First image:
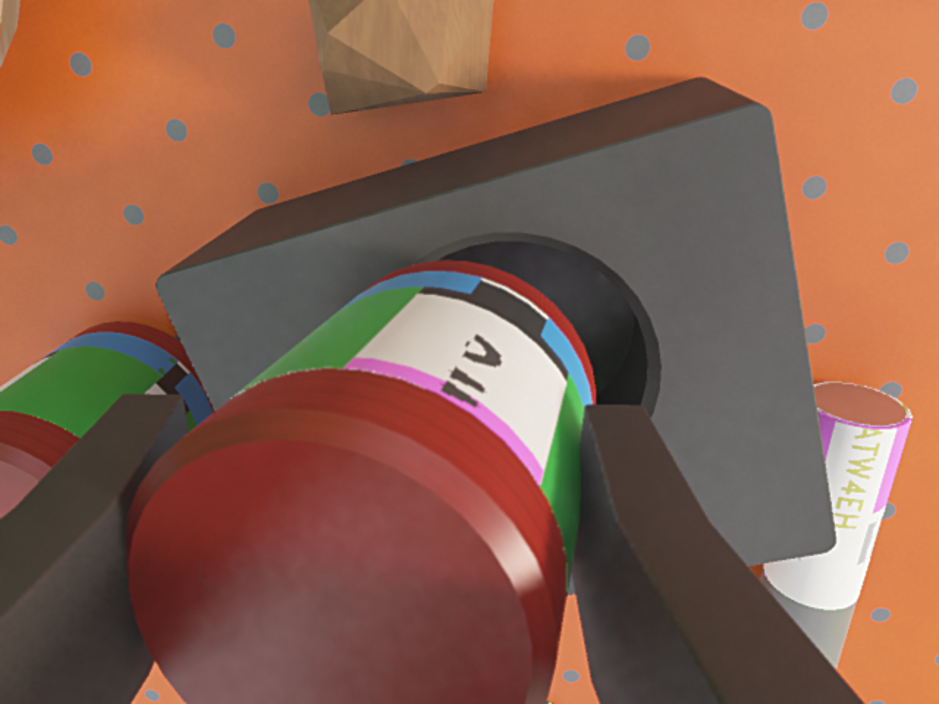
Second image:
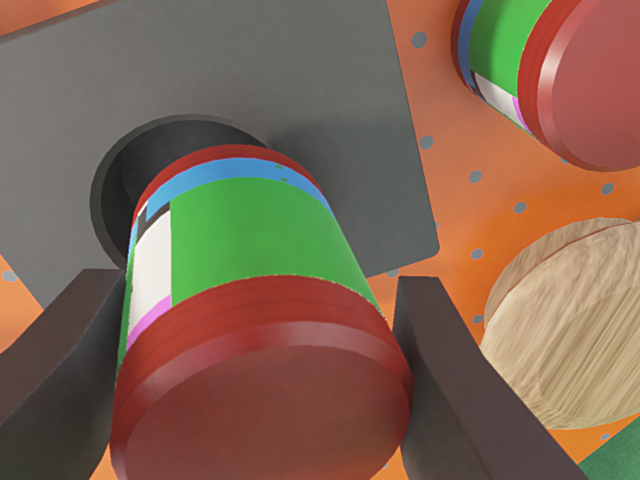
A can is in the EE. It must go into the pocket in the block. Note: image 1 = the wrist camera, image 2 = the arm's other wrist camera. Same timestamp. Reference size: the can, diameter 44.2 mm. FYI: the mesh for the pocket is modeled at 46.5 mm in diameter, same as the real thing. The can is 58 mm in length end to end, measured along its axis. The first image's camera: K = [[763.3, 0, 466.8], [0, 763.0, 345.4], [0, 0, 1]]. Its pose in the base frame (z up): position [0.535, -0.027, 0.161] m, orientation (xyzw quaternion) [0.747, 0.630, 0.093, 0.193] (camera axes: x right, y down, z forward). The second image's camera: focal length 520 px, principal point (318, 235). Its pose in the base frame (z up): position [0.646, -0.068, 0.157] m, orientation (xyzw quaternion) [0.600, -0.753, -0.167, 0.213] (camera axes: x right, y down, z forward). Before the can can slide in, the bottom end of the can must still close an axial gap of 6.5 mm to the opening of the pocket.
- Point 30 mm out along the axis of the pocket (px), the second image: (189, 292)
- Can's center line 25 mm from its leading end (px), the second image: (247, 300)
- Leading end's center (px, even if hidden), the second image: (233, 230)
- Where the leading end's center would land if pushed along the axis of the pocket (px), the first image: (463, 372)
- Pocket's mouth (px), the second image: (201, 217)
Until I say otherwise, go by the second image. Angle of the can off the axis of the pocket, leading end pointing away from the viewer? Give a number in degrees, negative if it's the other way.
-2
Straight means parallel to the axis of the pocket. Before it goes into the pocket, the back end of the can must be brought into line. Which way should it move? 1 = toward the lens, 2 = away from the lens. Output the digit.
1
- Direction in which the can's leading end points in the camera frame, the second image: [-0.23, -0.55, 0.80]
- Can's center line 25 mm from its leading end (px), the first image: (416, 463)
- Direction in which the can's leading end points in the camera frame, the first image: [0.22, -0.34, 0.91]
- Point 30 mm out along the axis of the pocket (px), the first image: (497, 475)
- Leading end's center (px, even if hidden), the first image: (459, 389)
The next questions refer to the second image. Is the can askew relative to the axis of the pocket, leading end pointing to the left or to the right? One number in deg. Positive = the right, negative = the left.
-7
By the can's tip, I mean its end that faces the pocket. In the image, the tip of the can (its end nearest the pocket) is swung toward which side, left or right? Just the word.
left
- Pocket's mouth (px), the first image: (509, 376)
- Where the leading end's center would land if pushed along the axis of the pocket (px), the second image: (234, 216)
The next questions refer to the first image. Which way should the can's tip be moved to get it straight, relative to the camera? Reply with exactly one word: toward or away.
toward
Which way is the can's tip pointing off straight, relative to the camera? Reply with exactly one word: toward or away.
away
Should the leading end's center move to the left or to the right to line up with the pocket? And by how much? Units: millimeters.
Right, 7.8 mm
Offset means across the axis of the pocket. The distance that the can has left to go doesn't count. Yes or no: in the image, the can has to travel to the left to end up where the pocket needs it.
No
